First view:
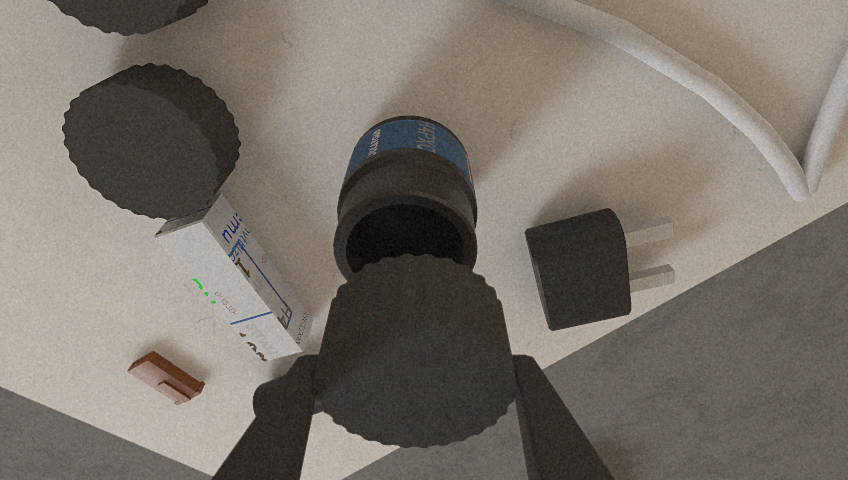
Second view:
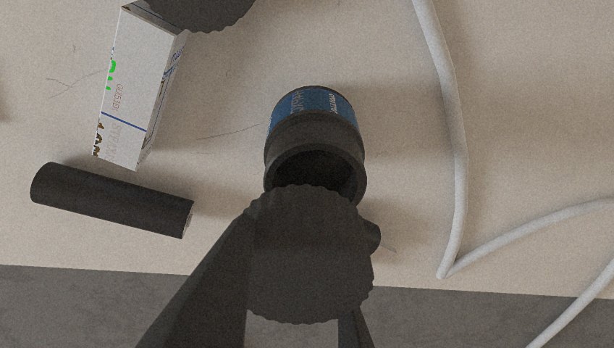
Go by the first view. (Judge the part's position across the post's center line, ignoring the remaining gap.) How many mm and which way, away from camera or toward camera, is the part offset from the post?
9 mm away from the camera.

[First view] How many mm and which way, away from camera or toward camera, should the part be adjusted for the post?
9 mm toward the camera.

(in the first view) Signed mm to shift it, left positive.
3 mm

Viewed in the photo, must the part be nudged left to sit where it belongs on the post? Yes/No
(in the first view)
Yes
